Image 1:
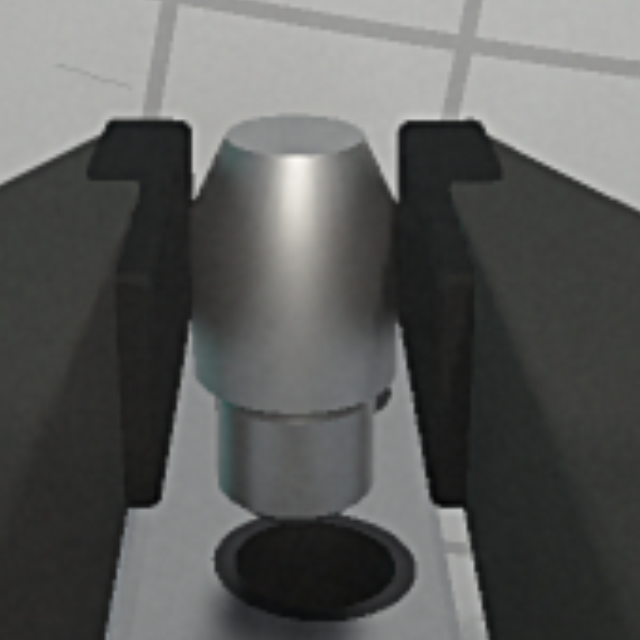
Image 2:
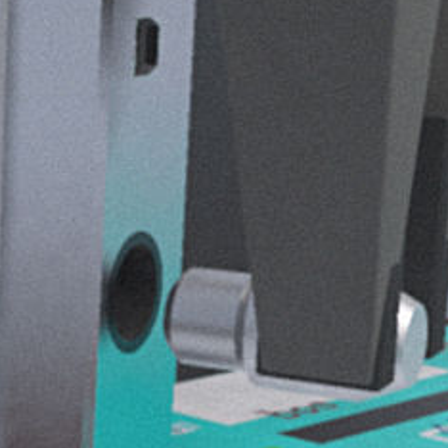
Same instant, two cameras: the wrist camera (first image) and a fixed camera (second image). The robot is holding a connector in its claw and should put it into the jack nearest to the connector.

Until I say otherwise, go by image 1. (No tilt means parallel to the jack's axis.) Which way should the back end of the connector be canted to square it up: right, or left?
It should be canted right.

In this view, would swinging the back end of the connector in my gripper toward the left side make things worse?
Yes

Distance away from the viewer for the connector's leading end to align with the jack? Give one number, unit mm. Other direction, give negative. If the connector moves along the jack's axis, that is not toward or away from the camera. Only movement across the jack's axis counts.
-2.6

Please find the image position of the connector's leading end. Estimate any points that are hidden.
(295, 496)

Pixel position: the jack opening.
(315, 563)

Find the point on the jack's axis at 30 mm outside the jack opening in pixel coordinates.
(335, 278)

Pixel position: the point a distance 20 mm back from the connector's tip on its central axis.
(295, 306)

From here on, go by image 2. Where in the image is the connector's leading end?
(176, 313)

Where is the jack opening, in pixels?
(135, 292)

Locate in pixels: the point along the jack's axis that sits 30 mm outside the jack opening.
(325, 318)

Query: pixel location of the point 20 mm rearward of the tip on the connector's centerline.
(305, 330)

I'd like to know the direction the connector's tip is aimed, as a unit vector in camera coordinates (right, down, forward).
[-0.87, -0.12, 0.47]

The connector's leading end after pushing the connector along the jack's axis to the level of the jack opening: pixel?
(140, 308)

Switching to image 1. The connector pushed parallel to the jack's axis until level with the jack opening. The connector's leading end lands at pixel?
(292, 546)

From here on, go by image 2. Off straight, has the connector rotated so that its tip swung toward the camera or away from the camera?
Toward the camera
